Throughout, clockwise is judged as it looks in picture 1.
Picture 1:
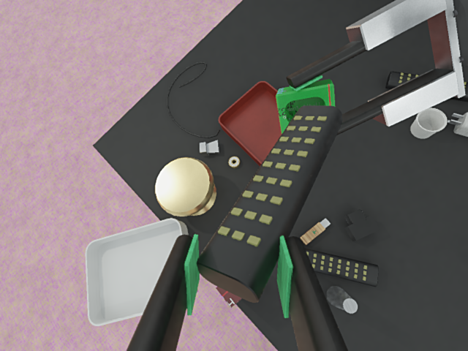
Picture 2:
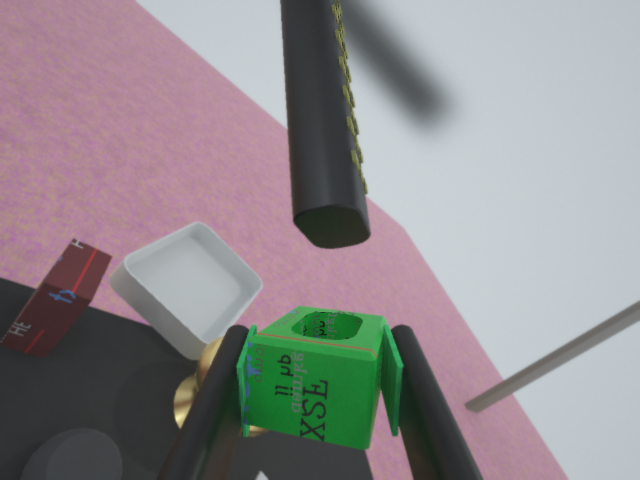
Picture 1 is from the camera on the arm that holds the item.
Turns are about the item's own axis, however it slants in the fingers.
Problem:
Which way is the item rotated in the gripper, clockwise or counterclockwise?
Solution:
counterclockwise
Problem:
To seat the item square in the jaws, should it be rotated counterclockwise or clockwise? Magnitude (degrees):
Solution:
19° clockwise
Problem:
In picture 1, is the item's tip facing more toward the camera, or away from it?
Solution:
away
